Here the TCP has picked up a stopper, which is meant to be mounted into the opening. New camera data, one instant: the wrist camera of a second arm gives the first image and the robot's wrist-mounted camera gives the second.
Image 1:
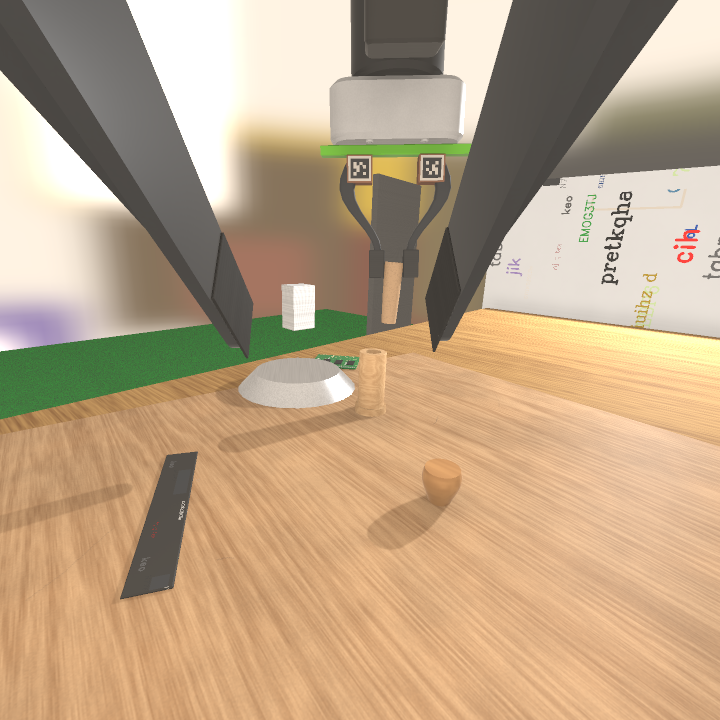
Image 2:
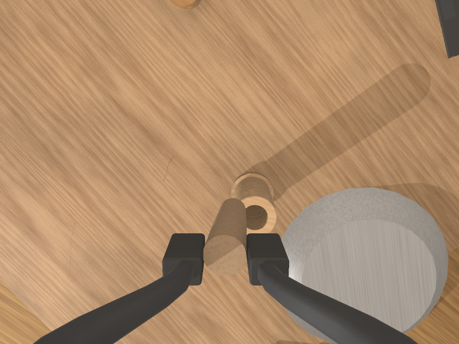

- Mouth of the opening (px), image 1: (373, 351)
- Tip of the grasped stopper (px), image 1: (388, 322)
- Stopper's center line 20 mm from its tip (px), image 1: (391, 295)
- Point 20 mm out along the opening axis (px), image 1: (374, 326)
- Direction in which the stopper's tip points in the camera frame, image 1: [-0.07, 0.96, 0.27]
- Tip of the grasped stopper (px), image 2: (232, 210)
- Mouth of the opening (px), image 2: (254, 217)
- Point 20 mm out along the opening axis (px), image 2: (256, 232)
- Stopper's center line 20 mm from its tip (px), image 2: (229, 227)
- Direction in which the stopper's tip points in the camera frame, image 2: [0.08, -0.21, 0.97]
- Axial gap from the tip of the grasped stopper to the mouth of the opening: 25.7 mm
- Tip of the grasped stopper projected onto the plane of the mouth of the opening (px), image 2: (234, 194)
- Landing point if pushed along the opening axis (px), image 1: (386, 356)

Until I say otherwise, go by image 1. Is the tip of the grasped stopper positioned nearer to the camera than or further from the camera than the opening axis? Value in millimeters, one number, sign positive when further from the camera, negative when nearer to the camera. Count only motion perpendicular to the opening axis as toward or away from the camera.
-11.2

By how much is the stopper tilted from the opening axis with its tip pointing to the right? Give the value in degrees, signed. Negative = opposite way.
-2.0

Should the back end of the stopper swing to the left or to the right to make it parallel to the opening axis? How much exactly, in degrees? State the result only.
Left, 2.0 degrees

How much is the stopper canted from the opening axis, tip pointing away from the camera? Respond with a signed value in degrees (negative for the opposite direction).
-0.8

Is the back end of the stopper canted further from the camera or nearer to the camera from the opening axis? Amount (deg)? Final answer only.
Further, 0.8 degrees

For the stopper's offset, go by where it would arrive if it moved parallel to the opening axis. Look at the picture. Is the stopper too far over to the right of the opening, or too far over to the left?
right
